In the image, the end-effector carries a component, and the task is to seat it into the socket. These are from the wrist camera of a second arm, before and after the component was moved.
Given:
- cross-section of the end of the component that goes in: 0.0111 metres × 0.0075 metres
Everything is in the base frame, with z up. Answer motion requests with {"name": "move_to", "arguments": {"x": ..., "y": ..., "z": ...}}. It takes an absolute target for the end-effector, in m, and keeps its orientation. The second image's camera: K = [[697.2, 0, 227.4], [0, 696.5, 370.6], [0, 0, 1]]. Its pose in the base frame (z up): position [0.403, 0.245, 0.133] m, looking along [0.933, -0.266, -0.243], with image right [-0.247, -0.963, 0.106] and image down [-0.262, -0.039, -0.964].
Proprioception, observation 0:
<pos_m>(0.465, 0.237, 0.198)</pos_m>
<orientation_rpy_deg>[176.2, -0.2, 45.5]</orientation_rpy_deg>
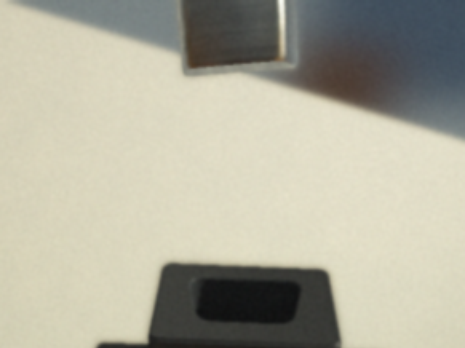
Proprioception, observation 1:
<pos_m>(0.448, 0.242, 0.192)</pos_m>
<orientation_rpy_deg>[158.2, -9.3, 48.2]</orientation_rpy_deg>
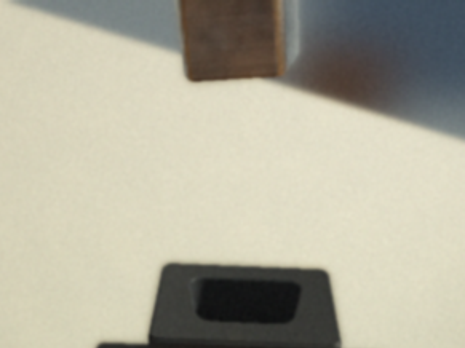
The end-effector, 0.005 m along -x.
{"name": "move_to", "arguments": {"x": 0.443, "y": 0.242, "z": 0.192}}
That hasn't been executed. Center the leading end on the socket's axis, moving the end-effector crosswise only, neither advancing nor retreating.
{"name": "move_to", "arguments": {"x": 0.446, "y": 0.241, "z": 0.192}}
